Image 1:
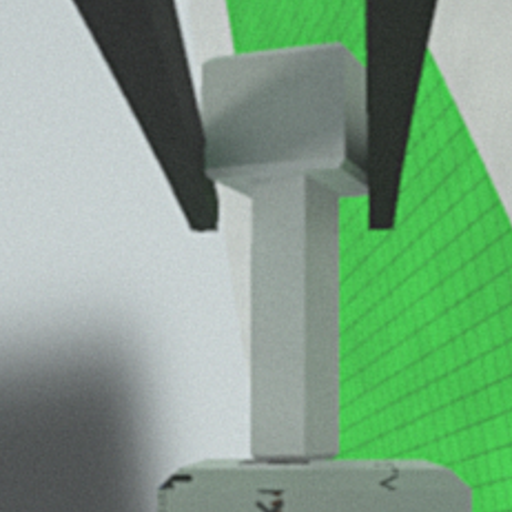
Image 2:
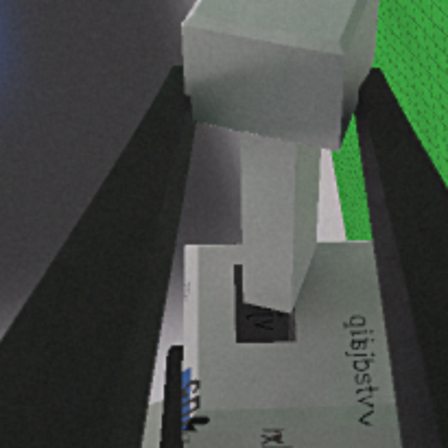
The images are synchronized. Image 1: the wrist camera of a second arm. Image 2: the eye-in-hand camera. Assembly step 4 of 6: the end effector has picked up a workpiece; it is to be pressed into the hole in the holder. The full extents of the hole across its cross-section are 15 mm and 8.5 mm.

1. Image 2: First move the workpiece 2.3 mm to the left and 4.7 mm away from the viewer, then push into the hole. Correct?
Not yet. That move goes the wrong way. Twist the workpiece 19° anticlockwise, as seen from its back end. Shift the workpiece 2.3 mm to the left and 4.7 mm toward the viewer. Then push it straight in.

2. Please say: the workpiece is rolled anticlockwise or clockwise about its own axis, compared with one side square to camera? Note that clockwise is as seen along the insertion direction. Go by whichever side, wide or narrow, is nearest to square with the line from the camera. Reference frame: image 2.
clockwise

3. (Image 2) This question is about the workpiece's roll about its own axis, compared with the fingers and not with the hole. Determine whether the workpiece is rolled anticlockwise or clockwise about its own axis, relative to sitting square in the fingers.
clockwise
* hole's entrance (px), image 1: [274, 462]
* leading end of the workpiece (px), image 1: [296, 459]
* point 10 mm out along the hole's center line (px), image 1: [275, 381]
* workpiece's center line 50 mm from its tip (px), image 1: [297, 79]
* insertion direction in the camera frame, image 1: [0.00, 1.00, 0.05]
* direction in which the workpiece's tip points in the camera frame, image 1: [0.00, 1.00, 0.05]
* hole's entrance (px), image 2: [264, 302]
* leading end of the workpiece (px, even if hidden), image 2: [280, 277]
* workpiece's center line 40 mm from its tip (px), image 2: [284, 64]
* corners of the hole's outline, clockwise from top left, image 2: [233, 264], [291, 262], [296, 341], [235, 343]
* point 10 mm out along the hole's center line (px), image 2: [264, 256]
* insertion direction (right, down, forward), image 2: [-0.01, 0.85, 0.53]
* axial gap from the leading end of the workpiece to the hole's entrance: 0.2 mm
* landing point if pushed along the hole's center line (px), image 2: [280, 277]
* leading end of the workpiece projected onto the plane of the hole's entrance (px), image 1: [296, 461]

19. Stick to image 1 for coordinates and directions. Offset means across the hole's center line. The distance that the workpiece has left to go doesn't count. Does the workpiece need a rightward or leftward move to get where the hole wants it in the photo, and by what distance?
Leftward, 2.7 mm
